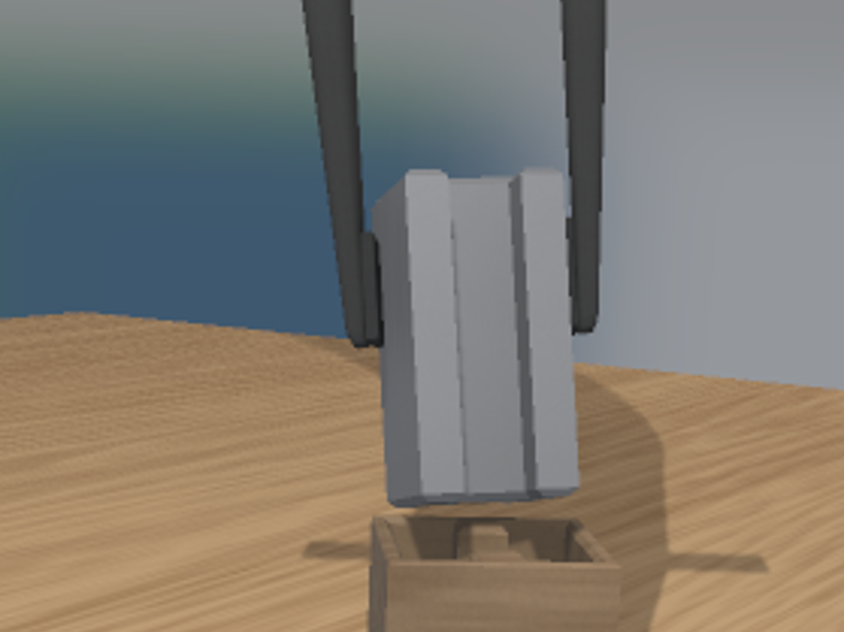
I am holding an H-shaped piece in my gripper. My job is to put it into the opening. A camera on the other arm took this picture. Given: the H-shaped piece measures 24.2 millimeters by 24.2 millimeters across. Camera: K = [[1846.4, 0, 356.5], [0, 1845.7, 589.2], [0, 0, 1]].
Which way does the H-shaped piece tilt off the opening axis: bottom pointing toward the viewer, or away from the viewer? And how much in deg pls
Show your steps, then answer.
If it were straight, the H-shaped piece would be seen about 79° from end-on
It's seen about 92° from end-on
Its rear end leans 92 - 79 = 13° away from the viewer, so its bottom points toward the viewer
=> Toward, 13°
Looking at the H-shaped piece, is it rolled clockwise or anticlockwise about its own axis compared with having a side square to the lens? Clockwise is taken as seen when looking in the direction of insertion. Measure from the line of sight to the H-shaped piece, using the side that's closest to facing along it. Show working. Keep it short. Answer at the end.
Across its bottom, its midline runs from (411, 505) to (548, 499)
Square to the camera, that would run from (410, 506) to (551, 498)
So it's rolled about 15° anticlockwise
=> Anticlockwise
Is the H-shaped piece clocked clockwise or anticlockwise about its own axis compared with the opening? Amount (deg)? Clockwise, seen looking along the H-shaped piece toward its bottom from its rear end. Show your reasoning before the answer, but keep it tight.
Across its bottom, its midline runs from (411, 505) to (548, 499)
Matched to the opening, that would run from (410, 506) to (550, 498)
So it's rolled about 8° anticlockwise
=> Anticlockwise, 8°
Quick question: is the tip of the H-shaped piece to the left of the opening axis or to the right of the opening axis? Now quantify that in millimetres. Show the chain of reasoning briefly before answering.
Bottom at (480, 502), opening at (490, 538)
Gap along the axis ≈ 3.1 mm
Pushed straight in, it lands at (479, 522)
Its miss has a component of 11.4 px to the left
Scale that way ≈ 6.59 px/mm
Offset = 11.4 / 6.59 = 1.7 mm
=> Left, 1.7 mm
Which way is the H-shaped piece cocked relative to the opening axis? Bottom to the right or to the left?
Right
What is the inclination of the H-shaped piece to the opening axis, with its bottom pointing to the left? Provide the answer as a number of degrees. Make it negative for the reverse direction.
-6
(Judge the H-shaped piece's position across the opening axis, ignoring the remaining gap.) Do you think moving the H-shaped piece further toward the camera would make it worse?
No
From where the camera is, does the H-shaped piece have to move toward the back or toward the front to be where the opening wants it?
front
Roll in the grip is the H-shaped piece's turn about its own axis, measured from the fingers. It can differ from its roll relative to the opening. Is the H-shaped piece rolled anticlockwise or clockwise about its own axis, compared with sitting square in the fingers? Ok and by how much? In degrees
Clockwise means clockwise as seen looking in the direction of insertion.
Anticlockwise, 17°
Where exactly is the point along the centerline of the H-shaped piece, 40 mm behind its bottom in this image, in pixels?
(466, 243)
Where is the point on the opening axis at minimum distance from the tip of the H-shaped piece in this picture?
(491, 518)
